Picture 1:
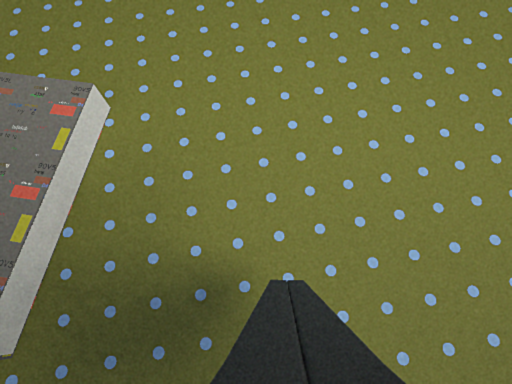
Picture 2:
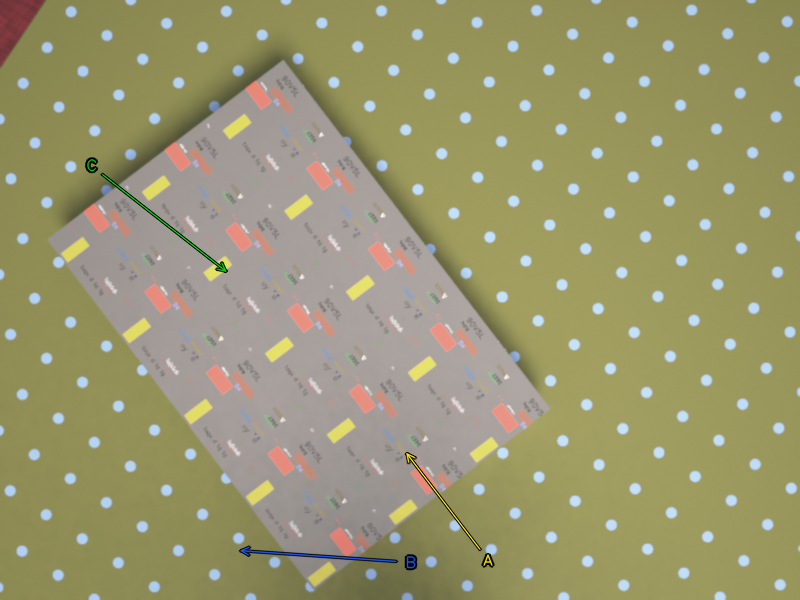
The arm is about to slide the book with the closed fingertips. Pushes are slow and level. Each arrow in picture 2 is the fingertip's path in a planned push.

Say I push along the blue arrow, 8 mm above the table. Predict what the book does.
It slides, and turns clockwise by about 20° (seen from above).
